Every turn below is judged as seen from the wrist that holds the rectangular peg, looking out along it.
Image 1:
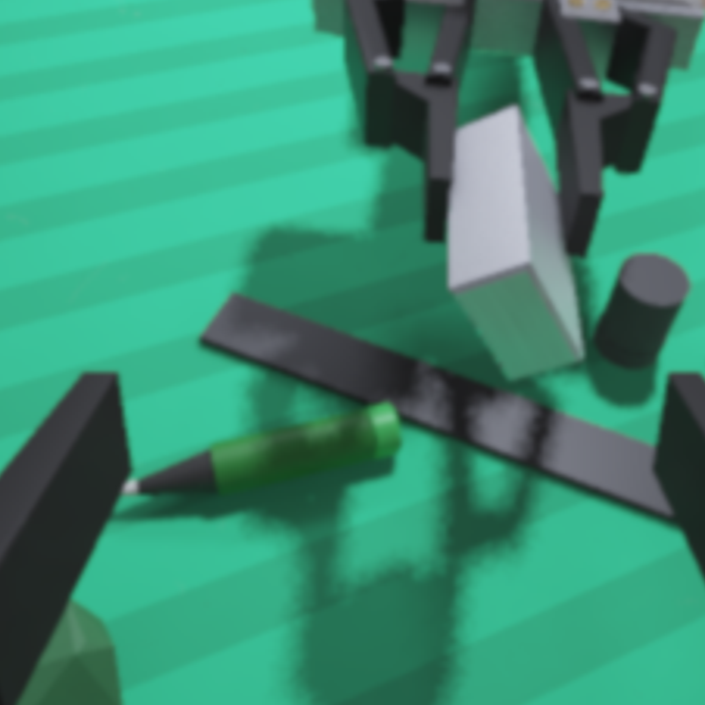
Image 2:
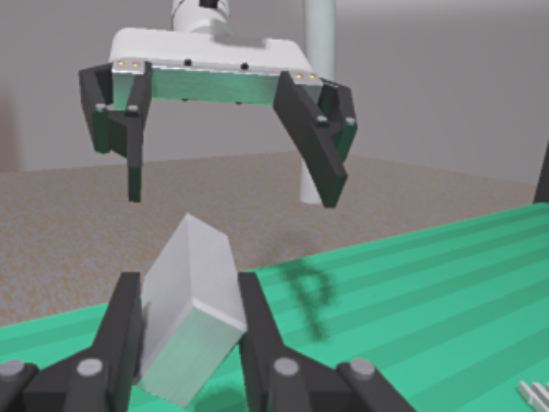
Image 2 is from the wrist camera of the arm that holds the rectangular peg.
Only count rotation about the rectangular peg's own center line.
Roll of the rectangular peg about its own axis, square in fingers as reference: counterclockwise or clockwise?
Clockwise
